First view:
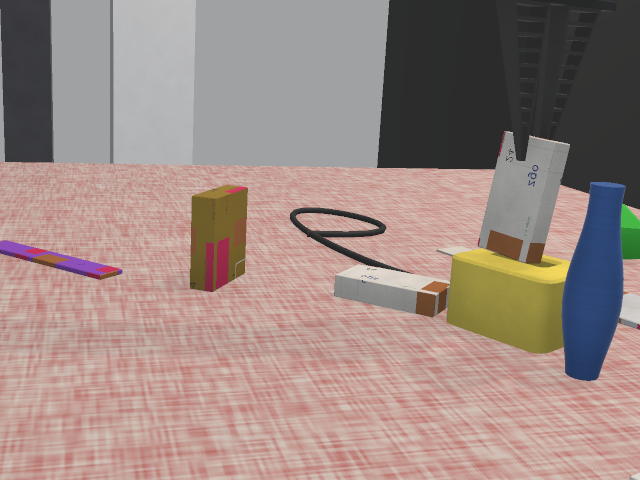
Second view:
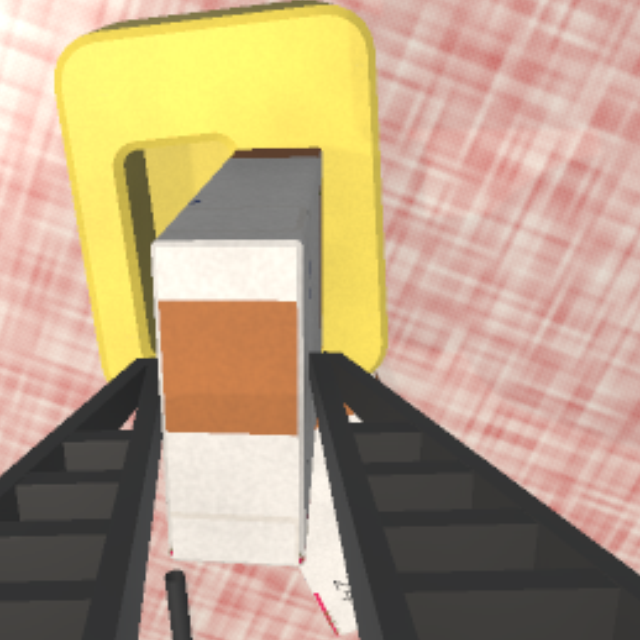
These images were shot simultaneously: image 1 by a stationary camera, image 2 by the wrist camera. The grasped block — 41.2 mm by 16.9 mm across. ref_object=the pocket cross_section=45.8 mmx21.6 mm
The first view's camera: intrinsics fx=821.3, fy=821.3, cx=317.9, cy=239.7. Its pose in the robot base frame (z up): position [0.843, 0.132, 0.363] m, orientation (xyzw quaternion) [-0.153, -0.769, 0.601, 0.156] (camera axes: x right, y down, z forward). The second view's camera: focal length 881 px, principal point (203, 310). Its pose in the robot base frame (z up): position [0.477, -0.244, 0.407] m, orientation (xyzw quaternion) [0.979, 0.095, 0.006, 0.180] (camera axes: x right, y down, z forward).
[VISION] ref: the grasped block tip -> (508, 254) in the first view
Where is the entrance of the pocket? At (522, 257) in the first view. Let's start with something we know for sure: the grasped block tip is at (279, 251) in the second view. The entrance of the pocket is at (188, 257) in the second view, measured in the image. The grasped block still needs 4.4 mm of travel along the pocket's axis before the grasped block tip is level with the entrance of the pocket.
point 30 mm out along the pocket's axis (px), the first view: (527, 214)
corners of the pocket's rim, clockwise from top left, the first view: (485, 252), (504, 248), (561, 262), (543, 267)
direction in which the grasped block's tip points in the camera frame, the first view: [-0.19, 0.96, 0.19]
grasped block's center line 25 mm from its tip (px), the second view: (269, 285)
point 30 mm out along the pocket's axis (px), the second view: (181, 307)
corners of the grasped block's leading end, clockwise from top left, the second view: (238, 151), (318, 150), (319, 345), (243, 343)
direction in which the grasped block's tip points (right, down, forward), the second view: [0.15, -0.30, 0.94]
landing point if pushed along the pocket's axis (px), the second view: (278, 244)
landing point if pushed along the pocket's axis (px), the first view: (507, 261)

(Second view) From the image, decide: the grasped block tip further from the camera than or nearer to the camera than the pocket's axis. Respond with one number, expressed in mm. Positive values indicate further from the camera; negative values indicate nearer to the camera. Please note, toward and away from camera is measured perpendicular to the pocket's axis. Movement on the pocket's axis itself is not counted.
-2.0

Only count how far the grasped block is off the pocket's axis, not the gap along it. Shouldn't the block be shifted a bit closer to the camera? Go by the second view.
No

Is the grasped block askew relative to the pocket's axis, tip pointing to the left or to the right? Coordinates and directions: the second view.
right

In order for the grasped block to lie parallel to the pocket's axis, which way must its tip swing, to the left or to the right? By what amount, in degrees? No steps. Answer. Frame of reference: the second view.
7.4° left

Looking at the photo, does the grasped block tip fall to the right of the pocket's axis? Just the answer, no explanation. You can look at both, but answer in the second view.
yes

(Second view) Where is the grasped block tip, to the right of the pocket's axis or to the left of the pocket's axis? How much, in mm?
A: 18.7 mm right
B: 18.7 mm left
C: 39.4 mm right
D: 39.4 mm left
A

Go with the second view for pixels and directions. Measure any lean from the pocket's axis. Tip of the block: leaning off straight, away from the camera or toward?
Away

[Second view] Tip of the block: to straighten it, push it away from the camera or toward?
Toward

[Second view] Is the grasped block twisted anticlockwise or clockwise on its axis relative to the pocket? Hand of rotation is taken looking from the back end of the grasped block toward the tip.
clockwise

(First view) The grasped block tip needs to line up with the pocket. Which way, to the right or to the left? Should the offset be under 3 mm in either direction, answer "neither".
right

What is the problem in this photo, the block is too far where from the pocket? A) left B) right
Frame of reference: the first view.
A
